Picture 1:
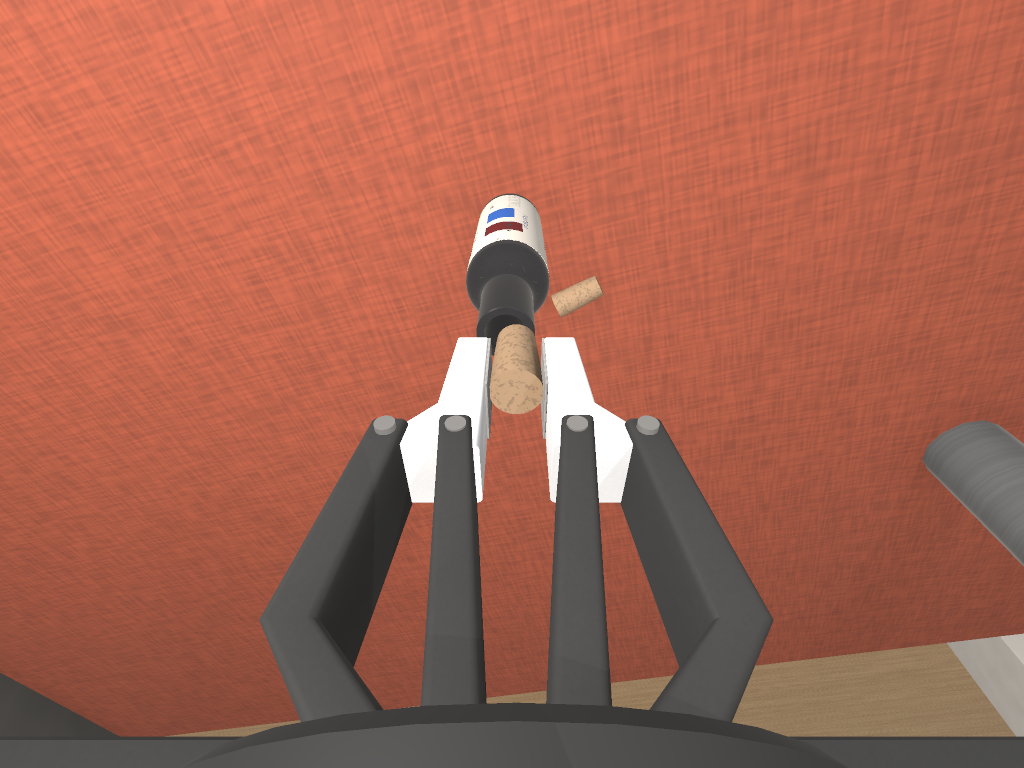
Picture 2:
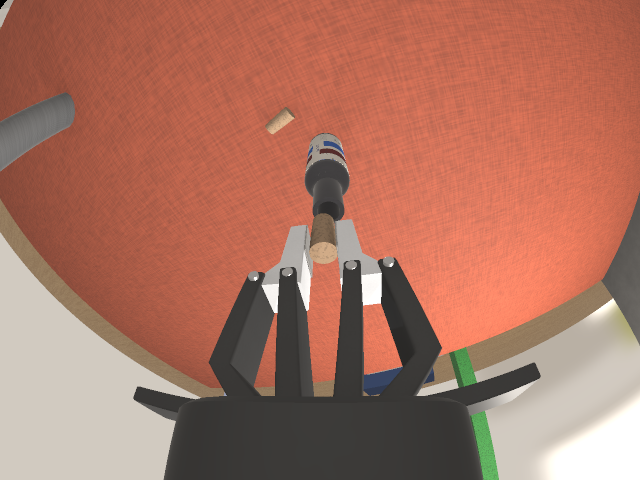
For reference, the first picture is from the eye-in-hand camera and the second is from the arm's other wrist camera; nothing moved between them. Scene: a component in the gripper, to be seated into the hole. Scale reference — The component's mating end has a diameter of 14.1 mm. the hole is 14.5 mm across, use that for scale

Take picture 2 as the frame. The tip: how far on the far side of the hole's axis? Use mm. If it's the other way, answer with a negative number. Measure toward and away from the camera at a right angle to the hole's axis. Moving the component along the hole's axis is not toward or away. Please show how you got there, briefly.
Picture 2: tip at (323, 222), hole at (328, 211)
Picture 1: tip at (516, 341), hole at (505, 334)
Let g be the gap along the axis, d the offset away from picture 2's camera, and s the offset to the right in picture 2
s ≈ -3.4 mm
In picture 2 it looks 6.1 mm out along the axis: 0.54 g + 0.84 d + 0.02 s = 6.1
In picture 1 it looks 2.3 mm out along the axis: 0.48 g - 0.88 d - 0.06 s = 2.3
Solving: g = 8.2 mm, d = 2.1 mm
=> 2.1
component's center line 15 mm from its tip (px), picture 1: (516, 366)
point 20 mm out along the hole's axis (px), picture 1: (504, 365)
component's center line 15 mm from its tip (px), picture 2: (323, 237)
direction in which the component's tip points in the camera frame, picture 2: [-0.01, -0.64, 0.77]
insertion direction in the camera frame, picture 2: [-0.01, -0.64, 0.77]
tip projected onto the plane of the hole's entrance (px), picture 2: (323, 214)
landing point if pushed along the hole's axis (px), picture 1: (516, 329)
